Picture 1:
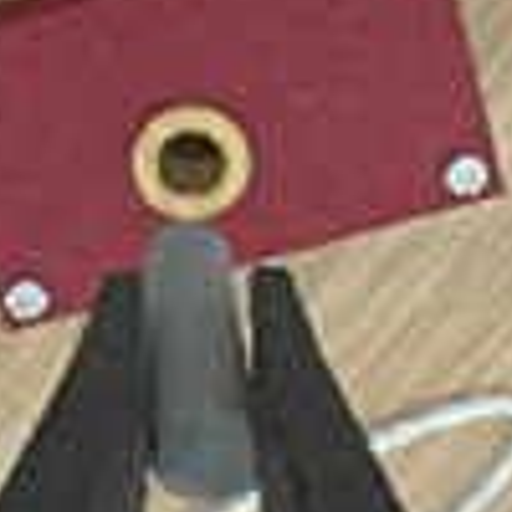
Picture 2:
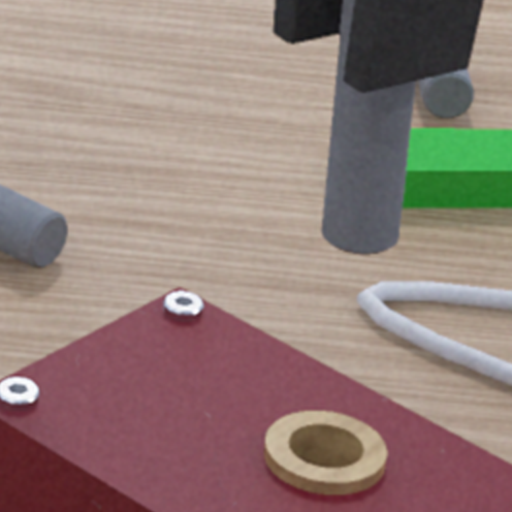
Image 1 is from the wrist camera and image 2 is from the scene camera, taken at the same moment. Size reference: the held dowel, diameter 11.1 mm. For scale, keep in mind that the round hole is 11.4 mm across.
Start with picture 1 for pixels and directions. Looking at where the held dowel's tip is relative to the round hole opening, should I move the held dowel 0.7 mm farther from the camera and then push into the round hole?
No. That move goes the wrong way. Swing the held dowel's tail end 3° left, pivoting on its tip. Move the held dowel 0.7 mm closer to the camera. Then push it straight in.
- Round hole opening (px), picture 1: (191, 164)
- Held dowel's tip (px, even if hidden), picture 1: (188, 257)
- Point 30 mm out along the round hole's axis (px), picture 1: (189, 236)
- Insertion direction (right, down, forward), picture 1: [0.00, -0.36, 0.93]
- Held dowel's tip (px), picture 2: (359, 238)
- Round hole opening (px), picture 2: (326, 445)
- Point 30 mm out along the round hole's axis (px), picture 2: (350, 272)
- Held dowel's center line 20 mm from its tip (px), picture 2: (372, 111)
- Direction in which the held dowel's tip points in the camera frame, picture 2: [-0.07, 0.92, 0.40]
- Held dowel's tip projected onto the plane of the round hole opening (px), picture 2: (330, 445)
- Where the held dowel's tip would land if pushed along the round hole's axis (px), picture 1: (190, 168)
